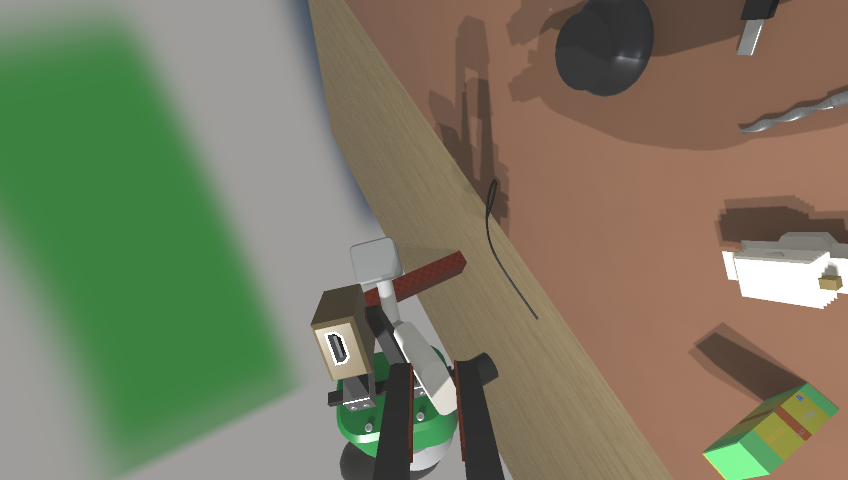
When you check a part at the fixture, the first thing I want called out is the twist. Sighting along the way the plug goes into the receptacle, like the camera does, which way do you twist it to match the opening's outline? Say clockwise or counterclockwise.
clockwise
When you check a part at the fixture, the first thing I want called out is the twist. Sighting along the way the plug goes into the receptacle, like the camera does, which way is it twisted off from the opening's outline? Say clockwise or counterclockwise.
counterclockwise
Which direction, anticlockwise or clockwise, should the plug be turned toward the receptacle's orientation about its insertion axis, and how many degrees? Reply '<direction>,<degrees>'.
clockwise,10
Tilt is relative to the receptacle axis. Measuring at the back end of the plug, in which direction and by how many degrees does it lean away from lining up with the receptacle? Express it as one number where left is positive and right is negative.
-14°
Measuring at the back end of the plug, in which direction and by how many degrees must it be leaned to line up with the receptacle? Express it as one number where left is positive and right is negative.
+14°
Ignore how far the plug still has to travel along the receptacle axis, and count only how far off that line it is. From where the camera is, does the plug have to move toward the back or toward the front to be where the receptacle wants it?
back
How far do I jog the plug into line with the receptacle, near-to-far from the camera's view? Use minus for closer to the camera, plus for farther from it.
+14.6 mm
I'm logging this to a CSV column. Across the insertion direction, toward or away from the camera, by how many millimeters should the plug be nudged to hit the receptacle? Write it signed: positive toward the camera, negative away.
-14.6
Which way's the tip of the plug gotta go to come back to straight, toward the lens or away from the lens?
Toward
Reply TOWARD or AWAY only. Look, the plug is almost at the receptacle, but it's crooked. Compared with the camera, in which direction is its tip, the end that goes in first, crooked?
AWAY
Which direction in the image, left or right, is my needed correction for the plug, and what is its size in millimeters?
Left, 26.2 mm
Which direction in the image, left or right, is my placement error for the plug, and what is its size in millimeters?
Right, 26.2 mm
